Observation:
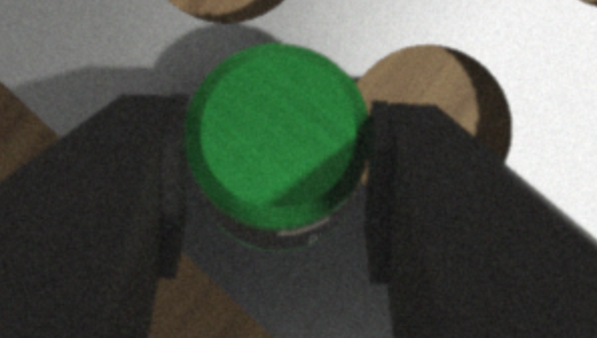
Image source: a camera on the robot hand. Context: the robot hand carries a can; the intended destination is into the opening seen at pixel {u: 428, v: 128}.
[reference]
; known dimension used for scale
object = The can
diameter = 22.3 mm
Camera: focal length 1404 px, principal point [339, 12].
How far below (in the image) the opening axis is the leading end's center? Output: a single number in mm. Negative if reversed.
+5.8
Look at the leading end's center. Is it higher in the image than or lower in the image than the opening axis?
Lower
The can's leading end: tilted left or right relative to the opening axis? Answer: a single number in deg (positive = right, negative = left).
-2.1
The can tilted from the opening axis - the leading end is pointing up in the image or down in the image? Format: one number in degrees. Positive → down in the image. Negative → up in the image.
+14.7
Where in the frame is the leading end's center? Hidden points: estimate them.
[278, 172]
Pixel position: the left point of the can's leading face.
[212, 172]
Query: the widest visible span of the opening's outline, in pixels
170
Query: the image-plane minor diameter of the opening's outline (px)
168
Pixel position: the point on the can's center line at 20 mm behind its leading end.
[278, 146]
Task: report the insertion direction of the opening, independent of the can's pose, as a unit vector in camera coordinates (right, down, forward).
[0.00, 0.02, 1.00]
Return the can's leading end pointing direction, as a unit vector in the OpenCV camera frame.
[-0.04, 0.27, 0.96]
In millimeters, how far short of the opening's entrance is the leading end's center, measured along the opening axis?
Can't tell exactly when looking along the axis: probably 0 to 14 mm. A look from the side would help.
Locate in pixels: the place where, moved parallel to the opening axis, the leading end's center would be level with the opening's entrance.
[279, 169]
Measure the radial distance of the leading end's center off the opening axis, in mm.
21.9
